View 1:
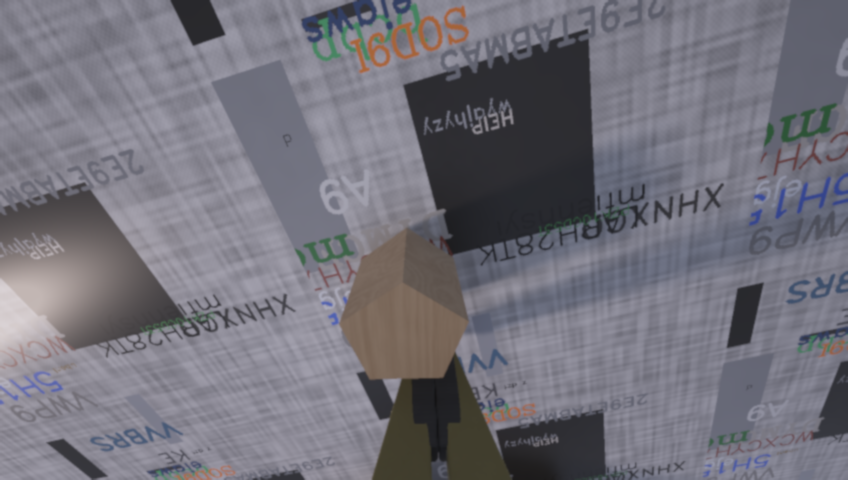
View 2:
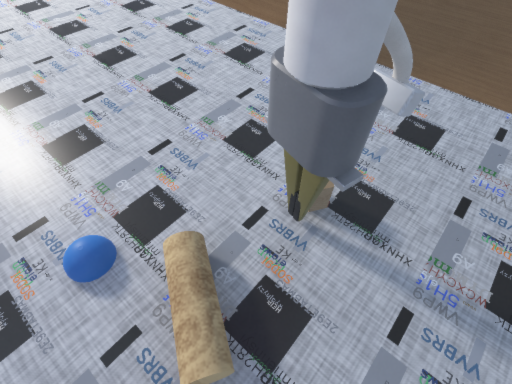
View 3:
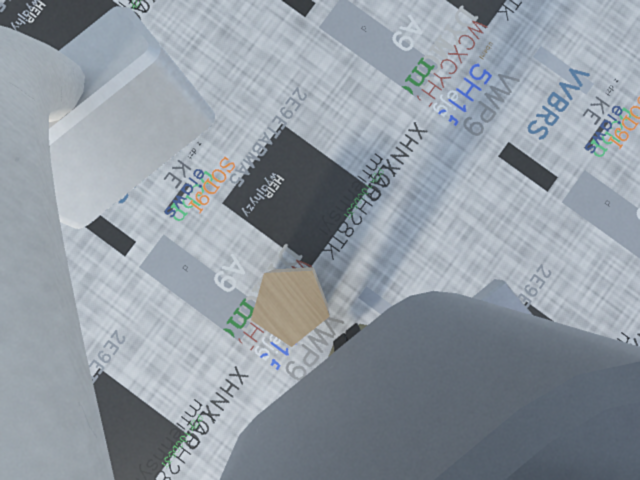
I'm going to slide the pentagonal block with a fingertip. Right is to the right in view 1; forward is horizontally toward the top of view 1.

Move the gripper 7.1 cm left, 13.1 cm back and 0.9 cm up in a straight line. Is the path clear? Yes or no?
Yes
